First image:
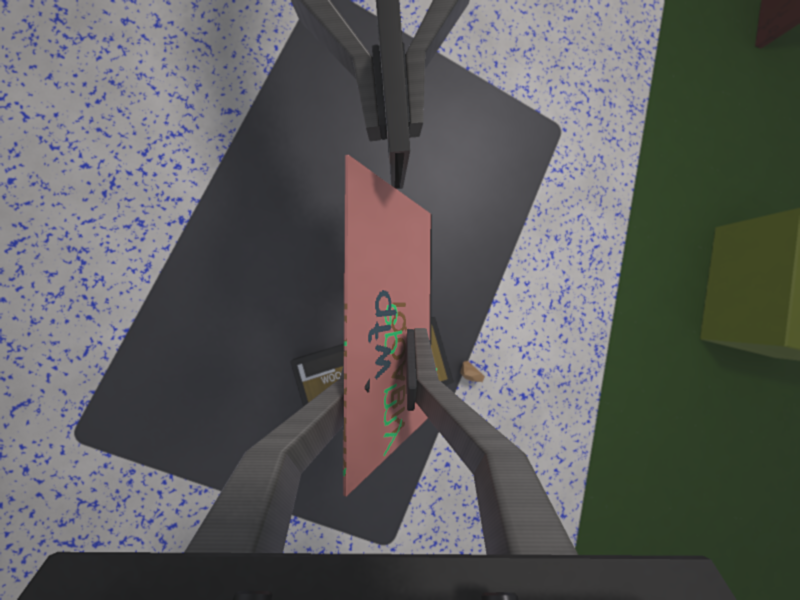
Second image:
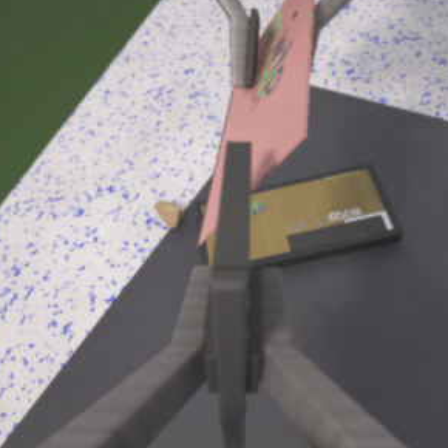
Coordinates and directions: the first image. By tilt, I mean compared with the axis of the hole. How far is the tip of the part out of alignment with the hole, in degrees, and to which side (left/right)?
5 degrees, right
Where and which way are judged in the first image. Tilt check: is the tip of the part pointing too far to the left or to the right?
right
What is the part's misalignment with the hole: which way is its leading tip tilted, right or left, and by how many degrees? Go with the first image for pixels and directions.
Right, 5 degrees
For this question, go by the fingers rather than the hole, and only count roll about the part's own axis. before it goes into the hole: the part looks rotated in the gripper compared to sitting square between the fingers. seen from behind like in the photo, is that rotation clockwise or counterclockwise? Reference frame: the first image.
counterclockwise
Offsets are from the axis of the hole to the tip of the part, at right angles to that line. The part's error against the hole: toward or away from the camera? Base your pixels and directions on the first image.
Toward
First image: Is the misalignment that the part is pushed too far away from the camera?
No
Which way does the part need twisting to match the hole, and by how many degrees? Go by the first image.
Clockwise, 30°
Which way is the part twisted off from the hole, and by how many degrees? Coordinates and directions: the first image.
Counterclockwise, 30°
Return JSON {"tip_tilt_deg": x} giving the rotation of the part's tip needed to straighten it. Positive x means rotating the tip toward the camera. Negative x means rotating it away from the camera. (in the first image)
{"tip_tilt_deg": 14}
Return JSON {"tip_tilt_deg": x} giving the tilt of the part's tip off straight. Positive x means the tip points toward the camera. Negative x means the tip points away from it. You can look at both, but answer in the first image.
{"tip_tilt_deg": -14}
